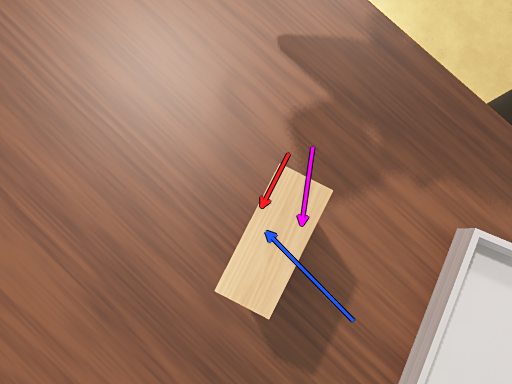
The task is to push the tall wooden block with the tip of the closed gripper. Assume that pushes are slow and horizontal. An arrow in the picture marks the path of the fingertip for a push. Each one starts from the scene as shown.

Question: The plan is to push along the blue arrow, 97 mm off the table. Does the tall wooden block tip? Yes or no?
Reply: Yes

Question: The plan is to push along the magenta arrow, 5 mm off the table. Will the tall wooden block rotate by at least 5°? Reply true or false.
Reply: true
